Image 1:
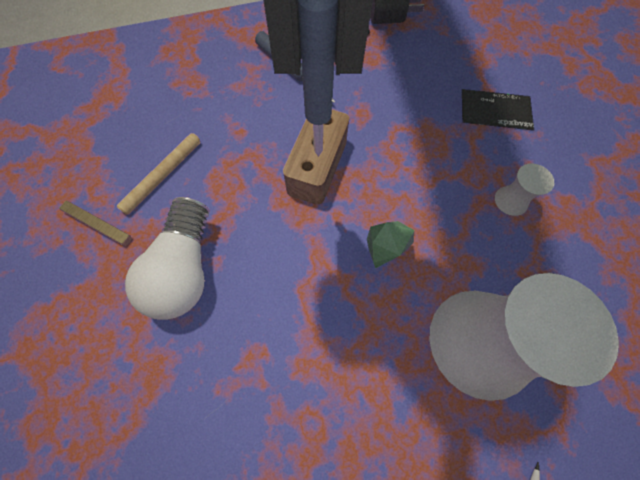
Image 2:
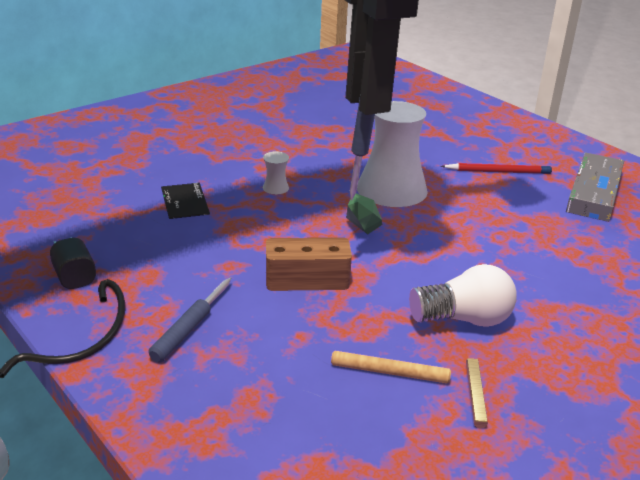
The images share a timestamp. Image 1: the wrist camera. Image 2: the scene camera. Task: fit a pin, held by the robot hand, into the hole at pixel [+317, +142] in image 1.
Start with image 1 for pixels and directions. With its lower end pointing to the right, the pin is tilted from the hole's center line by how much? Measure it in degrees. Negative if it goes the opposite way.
0
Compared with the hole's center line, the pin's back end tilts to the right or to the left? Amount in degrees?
0 degrees
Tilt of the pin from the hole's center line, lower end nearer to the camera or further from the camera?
further
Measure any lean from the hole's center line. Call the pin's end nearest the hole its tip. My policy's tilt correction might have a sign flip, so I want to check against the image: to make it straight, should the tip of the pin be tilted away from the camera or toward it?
The tip should be tilted toward the camera.
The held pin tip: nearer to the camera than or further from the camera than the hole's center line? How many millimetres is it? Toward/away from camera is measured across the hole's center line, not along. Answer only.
nearer, 36 mm
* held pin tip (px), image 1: (318, 156)
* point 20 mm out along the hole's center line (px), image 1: (317, 123)
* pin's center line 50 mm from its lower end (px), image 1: (318, 101)
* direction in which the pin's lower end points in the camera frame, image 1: [0.00, 0.29, 0.96]
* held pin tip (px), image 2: (351, 200)
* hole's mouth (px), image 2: (306, 248)
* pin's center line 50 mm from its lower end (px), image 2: (361, 140)
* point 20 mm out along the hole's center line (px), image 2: (307, 226)
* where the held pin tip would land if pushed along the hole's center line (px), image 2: (348, 239)
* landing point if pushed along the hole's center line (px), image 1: (318, 186)
